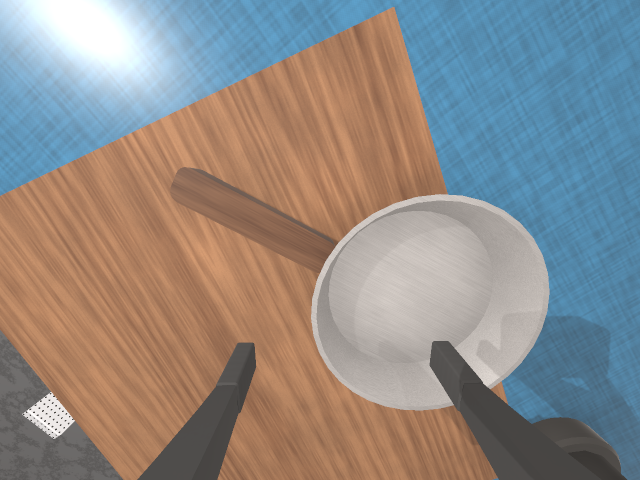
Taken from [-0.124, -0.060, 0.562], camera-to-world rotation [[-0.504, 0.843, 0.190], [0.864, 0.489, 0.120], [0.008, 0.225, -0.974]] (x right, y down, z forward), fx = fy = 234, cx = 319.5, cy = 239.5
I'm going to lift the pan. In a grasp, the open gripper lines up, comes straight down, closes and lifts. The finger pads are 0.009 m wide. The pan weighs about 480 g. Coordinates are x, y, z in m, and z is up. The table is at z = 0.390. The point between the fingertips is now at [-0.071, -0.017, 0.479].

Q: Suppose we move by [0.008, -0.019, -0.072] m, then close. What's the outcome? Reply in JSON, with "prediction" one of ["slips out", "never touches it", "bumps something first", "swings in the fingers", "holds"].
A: {"prediction": "swings in the fingers"}
